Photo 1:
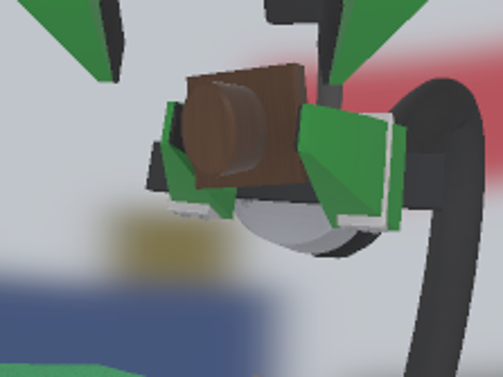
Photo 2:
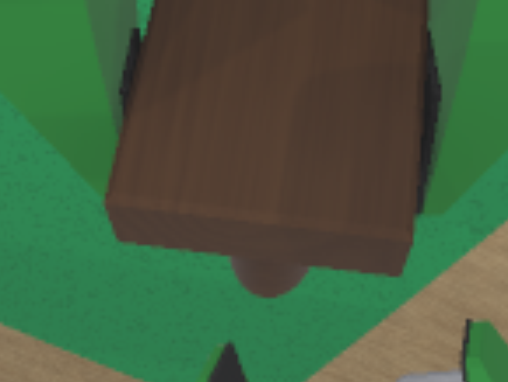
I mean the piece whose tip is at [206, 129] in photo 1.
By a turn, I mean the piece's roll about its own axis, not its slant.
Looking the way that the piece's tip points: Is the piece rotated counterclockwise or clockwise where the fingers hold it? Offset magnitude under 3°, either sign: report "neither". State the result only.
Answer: clockwise
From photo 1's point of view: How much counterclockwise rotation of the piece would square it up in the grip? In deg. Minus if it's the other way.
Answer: -7
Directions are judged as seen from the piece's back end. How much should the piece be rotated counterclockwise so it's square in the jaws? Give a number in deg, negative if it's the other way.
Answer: 7
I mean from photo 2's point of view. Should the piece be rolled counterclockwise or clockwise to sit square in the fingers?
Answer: counterclockwise
